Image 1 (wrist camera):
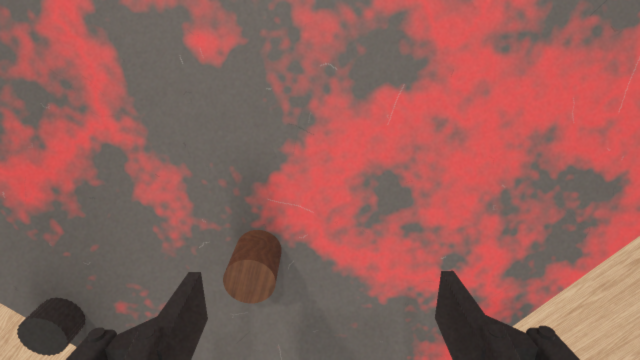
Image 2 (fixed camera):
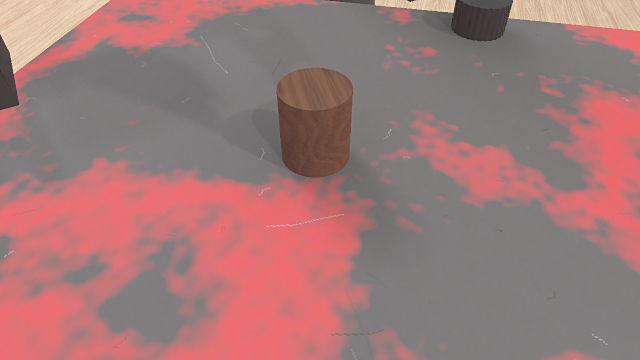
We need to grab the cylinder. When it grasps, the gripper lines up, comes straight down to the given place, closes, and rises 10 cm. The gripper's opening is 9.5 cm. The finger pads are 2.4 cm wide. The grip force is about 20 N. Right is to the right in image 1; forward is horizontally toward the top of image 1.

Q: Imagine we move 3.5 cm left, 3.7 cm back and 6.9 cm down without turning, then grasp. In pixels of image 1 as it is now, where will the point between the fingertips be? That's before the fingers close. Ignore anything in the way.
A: (265, 271)

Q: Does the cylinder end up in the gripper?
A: Yes.
